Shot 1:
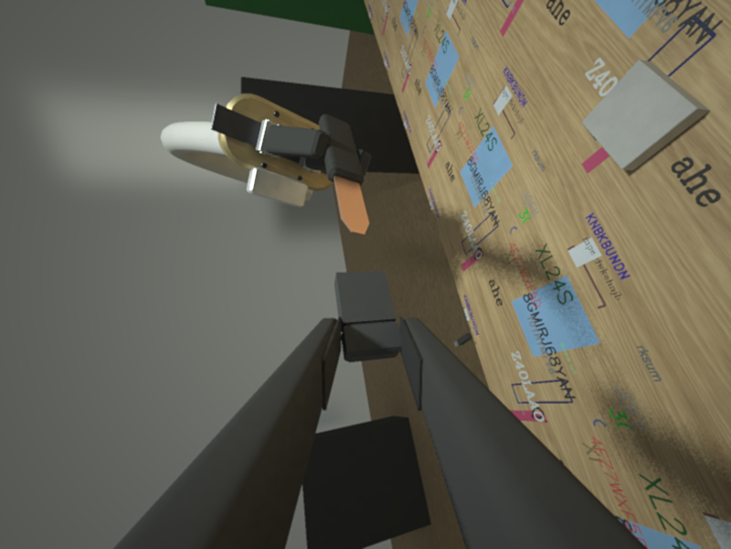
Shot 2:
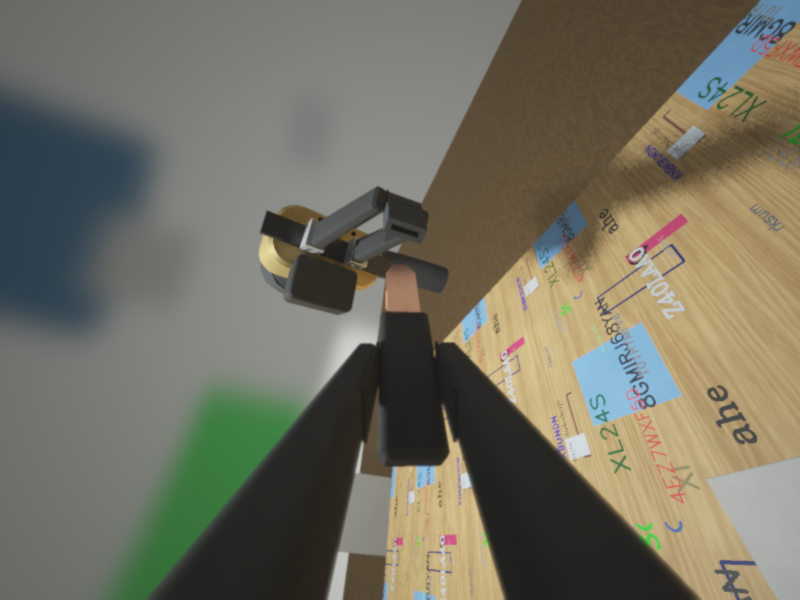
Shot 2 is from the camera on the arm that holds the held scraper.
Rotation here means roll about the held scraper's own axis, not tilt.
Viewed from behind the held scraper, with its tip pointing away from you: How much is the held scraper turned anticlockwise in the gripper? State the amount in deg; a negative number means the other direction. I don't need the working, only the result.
-5.3
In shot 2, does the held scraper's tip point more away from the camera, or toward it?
away
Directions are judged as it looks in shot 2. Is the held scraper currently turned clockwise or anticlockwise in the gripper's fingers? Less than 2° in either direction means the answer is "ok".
clockwise
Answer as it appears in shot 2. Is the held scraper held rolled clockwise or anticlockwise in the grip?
clockwise
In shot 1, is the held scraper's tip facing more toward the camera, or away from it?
toward
